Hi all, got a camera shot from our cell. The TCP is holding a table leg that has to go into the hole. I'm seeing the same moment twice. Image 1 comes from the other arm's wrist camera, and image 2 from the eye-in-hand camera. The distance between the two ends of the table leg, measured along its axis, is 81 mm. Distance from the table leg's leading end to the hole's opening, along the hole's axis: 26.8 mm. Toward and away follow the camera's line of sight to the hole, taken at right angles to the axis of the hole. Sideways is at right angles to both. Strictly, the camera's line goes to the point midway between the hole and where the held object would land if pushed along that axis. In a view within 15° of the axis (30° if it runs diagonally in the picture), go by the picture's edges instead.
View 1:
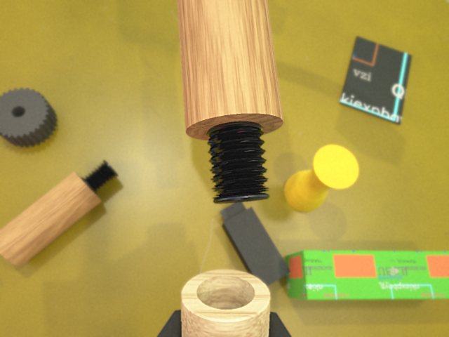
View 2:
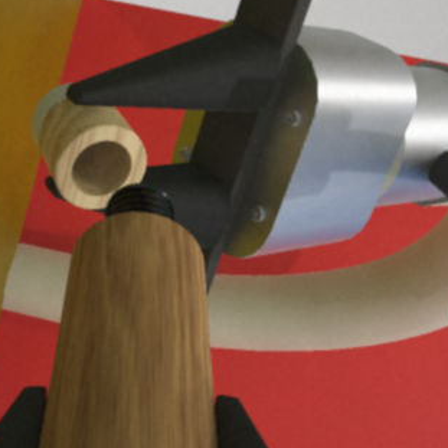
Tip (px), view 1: (241, 201)
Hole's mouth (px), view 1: (225, 291)
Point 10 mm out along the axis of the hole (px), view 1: (226, 258)
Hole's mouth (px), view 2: (102, 168)
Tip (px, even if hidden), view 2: (139, 210)
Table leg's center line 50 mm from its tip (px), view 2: (131, 389)
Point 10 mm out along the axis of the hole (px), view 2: (114, 188)
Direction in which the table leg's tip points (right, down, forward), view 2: [0.03, -0.43, 0.90]
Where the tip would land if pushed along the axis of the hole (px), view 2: (104, 155)
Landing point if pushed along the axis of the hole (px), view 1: (239, 290)
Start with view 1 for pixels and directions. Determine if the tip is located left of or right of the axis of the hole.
Right
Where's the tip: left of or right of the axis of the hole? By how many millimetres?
Right, 3.8 mm
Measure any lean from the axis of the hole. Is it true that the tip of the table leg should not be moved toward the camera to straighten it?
Yes
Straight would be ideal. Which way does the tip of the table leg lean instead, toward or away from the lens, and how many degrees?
Toward the lens, 21°
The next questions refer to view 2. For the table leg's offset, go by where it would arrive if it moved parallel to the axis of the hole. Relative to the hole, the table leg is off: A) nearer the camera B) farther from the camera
A
